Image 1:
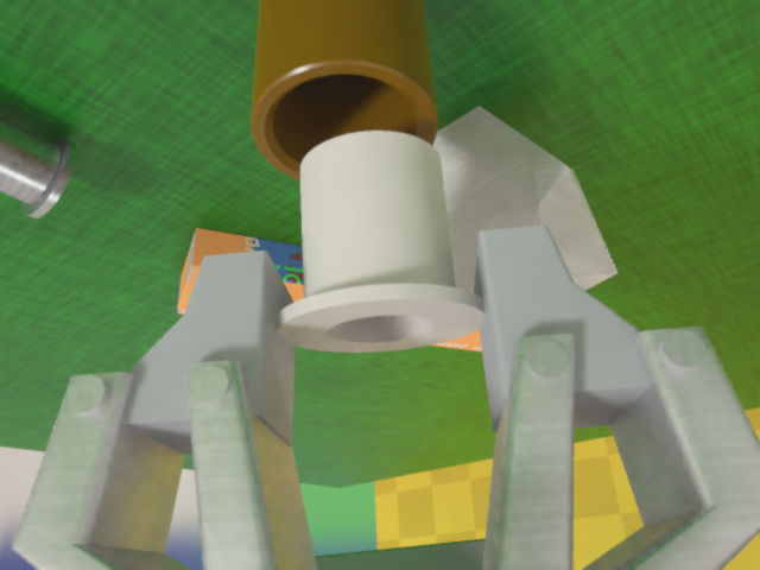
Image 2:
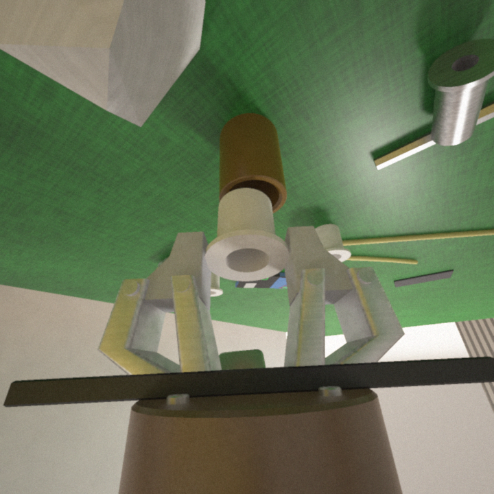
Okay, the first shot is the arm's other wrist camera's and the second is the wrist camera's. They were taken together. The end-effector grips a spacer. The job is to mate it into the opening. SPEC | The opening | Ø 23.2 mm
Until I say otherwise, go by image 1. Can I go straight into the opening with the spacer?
Not yet. Tilt the spacer's rear end 9° towards the camera, pivoting on its leading end. Shift the spacer 3.8 mm left and 1.6 mm towards the camera. Then guide it straight in.
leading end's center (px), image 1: [370, 170]
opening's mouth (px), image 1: [345, 135]
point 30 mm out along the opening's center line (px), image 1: [349, 305]
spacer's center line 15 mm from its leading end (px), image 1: [377, 259]
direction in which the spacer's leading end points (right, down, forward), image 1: [-0.07, -0.95, 0.31]
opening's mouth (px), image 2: [253, 200]
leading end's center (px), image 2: [245, 209]
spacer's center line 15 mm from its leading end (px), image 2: [246, 237]
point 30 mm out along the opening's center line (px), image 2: [257, 263]
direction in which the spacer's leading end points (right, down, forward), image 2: [-0.03, -0.81, 0.59]
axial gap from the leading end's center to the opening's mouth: 5.9 mm
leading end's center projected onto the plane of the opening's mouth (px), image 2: [244, 197]
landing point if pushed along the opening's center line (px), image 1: [369, 141]

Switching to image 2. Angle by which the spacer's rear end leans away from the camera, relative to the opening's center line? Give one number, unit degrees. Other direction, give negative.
-9
